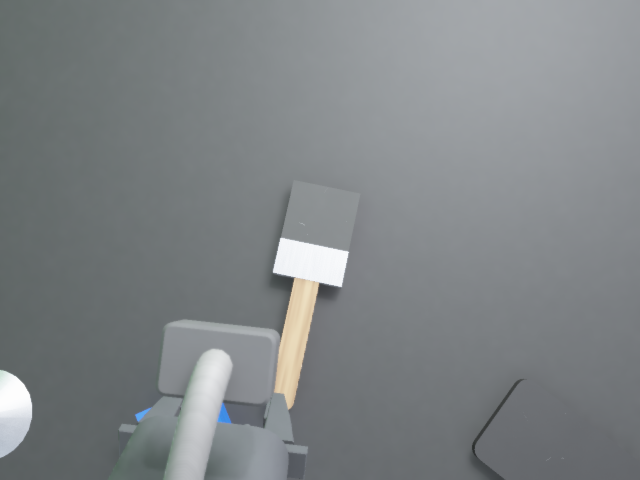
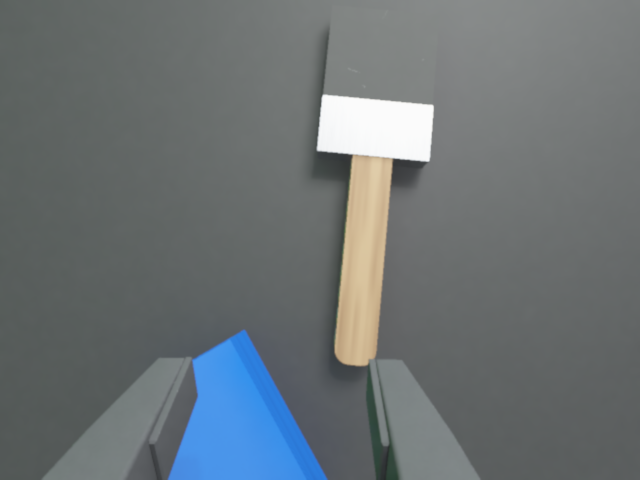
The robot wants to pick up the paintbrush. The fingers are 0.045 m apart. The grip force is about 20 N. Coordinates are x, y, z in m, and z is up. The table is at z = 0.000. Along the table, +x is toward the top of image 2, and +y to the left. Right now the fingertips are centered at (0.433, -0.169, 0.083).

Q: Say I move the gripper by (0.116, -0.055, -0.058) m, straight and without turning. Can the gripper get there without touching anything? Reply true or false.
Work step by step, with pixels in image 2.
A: Path of the gripper's tip: (281, 377) to (425, 68)
Height above the table: 0.083 m to 0.026 m
Nothing is in the way.
Answer: true

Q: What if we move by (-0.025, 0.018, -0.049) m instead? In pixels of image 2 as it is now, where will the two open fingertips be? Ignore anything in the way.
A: (184, 413) and (303, 414)

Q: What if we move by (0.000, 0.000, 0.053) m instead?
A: (74, 472) and (412, 475)

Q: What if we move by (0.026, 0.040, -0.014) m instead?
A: (77, 276) and (226, 277)

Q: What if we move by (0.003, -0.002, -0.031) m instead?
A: (230, 344) and (362, 346)

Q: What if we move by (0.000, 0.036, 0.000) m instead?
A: (59, 376) and (231, 377)

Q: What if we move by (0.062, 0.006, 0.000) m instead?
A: (182, 147) and (344, 148)
